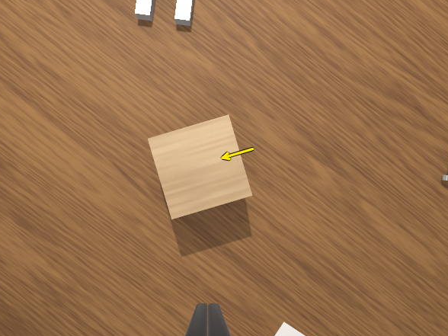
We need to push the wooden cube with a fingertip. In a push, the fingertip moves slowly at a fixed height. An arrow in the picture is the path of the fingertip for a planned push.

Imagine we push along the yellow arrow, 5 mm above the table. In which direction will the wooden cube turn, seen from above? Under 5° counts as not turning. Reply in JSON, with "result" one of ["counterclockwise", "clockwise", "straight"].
{"result": "straight"}
